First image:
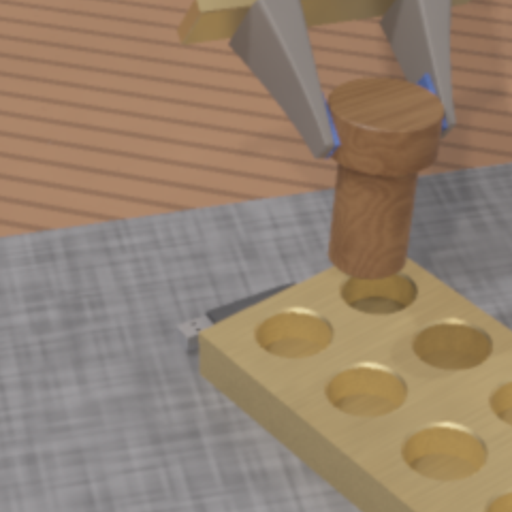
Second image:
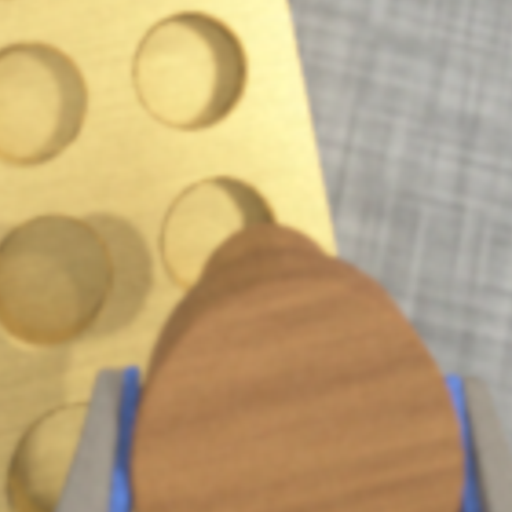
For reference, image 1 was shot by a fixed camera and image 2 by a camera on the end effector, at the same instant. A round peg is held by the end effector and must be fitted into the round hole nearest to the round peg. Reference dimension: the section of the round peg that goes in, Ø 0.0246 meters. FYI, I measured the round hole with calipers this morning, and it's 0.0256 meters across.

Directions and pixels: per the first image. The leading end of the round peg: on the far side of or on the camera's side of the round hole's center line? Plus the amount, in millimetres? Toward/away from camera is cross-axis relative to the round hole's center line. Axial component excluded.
0.9 mm to the camera's side
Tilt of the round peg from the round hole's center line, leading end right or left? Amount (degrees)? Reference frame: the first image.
4° left
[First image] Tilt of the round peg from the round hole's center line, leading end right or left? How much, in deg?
4° left
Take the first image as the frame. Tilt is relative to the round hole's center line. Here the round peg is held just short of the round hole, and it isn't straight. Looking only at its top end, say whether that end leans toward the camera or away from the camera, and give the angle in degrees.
Away from the camera, 6°
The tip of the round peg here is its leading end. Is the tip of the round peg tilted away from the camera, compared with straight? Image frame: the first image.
No
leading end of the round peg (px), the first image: [366, 262]
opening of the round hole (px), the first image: [366, 389]
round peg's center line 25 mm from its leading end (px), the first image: [374, 193]
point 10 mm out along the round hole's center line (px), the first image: [367, 366]
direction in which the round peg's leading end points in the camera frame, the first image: [-0.03, 0.83, 0.56]
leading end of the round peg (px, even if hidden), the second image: [268, 298]
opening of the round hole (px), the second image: [220, 240]
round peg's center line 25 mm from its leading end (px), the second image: [278, 353]
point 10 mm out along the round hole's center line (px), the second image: [226, 249]
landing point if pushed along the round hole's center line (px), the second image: [228, 240]
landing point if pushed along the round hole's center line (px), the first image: [361, 391]
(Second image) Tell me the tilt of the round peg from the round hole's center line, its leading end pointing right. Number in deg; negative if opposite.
6
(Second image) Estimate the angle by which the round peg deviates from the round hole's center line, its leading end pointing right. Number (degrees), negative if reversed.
6
